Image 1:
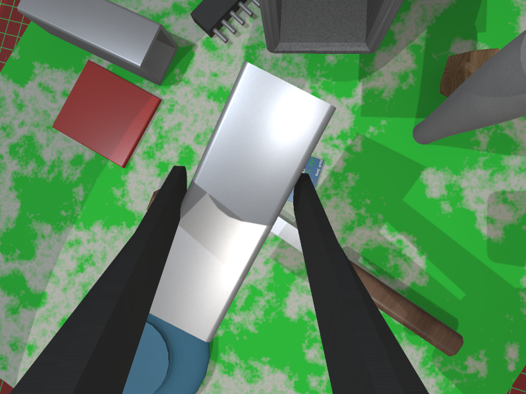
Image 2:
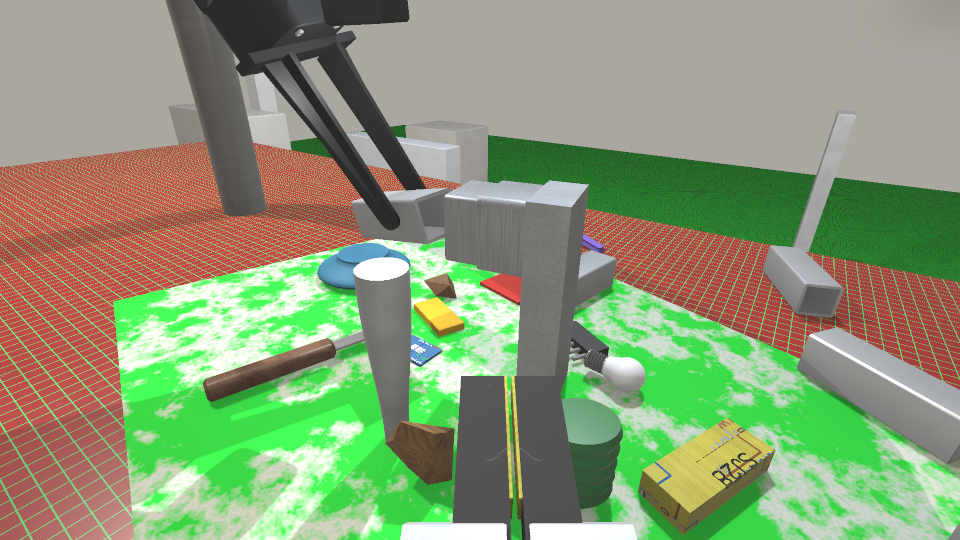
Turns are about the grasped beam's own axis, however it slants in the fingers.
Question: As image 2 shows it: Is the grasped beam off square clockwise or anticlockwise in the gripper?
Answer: Clockwise

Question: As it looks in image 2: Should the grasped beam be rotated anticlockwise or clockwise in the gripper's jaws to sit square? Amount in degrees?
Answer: Anticlockwise, 11°
